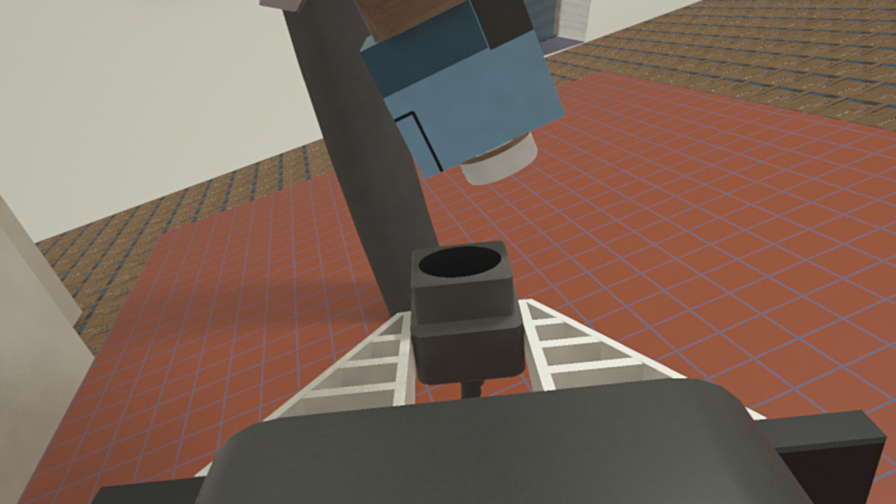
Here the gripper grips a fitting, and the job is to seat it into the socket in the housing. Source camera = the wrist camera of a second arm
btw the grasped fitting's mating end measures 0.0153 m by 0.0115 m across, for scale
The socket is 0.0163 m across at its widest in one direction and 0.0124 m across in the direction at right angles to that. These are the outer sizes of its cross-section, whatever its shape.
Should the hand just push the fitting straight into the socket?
No. Swing the fitting's tail end 19.1 degrees right, pivoting on its tip. Shift the fitting 0.0100 m left and 0.0129 m closer to the camera. Then slide it straight in.

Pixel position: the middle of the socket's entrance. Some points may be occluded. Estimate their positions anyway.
(459, 261)

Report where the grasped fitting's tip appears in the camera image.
(503, 167)

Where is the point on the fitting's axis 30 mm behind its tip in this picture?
(439, 23)

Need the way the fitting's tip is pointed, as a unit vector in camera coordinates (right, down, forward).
[0.42, 0.79, 0.45]

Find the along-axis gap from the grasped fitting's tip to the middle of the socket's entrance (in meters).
0.0136 m

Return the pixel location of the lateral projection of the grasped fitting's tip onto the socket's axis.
(453, 196)

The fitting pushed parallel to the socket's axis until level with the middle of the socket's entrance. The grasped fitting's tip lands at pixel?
(506, 228)
